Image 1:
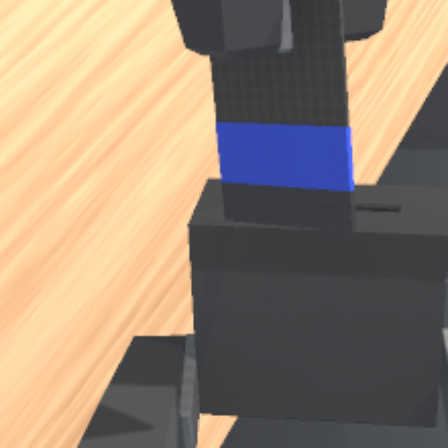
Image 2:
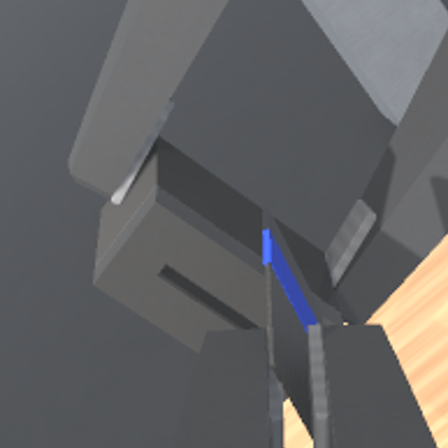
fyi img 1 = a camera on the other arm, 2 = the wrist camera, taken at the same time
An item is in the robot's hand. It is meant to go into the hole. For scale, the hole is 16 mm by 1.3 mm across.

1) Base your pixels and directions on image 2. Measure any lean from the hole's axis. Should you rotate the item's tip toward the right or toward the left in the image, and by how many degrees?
Toward the left, 4°

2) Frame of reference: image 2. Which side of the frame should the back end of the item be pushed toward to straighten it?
Right

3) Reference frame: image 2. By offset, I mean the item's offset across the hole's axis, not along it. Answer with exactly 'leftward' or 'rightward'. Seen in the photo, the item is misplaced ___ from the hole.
rightward

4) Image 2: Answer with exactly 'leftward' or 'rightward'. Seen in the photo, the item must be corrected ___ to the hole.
leftward

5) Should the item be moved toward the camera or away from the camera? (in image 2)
away from the camera

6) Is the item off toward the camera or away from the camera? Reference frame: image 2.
toward the camera

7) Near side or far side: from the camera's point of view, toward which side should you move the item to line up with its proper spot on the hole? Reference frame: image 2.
Far side

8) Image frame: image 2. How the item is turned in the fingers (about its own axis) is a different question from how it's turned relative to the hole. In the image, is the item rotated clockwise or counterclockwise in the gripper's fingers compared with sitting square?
counterclockwise

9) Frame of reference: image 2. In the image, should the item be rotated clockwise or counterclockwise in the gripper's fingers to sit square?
clockwise

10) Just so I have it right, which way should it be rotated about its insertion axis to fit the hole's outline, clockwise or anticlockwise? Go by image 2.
Anticlockwise

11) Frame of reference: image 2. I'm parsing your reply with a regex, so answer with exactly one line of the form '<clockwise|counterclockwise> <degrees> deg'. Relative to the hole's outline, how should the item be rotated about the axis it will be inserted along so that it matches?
counterclockwise 28 deg

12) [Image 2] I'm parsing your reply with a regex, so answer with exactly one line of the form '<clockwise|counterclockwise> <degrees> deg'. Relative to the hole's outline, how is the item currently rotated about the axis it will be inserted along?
clockwise 28 deg

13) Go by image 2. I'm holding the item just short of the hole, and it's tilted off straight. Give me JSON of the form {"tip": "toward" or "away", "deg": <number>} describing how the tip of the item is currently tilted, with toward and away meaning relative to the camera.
{"tip": "toward", "deg": 11}
